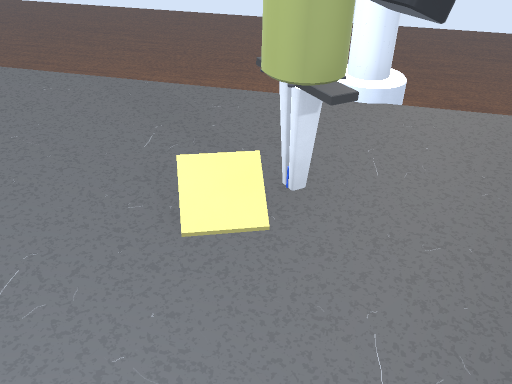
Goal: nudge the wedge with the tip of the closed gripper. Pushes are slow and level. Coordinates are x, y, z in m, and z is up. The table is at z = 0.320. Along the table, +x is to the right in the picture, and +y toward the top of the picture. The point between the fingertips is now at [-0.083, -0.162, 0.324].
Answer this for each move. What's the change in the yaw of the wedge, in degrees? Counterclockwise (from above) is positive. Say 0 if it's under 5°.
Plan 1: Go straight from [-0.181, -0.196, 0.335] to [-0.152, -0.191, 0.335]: 0
